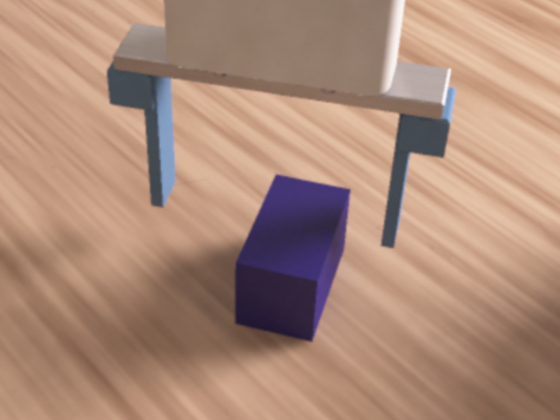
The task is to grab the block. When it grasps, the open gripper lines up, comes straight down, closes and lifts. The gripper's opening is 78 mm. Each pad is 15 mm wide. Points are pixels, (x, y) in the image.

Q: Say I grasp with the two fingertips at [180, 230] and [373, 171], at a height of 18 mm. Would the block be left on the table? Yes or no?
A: Yes
